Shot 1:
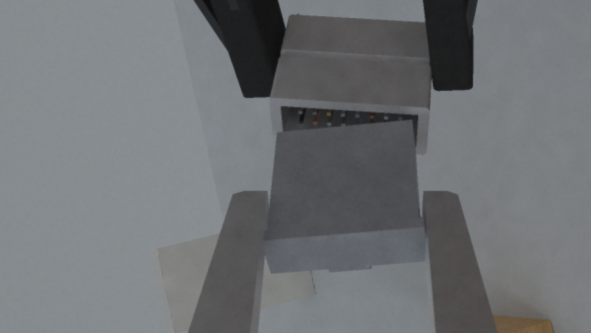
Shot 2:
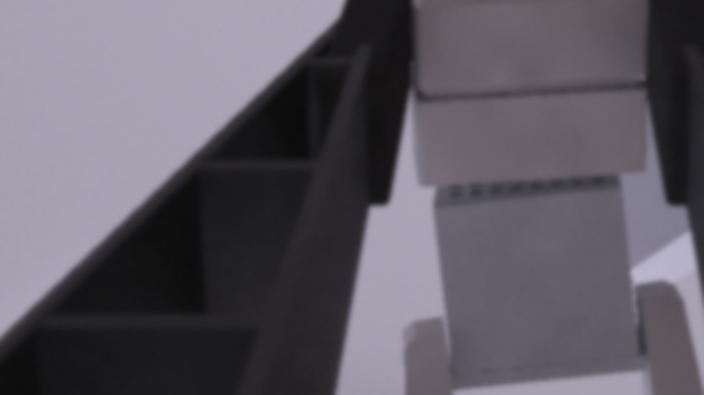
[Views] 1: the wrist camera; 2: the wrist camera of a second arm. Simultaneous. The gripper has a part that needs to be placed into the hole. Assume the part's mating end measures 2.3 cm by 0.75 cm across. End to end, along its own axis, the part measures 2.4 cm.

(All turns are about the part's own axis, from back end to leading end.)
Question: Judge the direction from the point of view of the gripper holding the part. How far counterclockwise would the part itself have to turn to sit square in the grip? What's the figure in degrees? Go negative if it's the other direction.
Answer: -7.3

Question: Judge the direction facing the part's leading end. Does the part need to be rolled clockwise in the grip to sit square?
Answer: No

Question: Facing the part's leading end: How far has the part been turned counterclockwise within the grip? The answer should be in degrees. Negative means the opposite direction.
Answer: -7.3

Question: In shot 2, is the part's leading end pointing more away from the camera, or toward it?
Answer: Toward

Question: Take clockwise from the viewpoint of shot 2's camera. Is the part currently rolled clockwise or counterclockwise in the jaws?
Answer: Clockwise
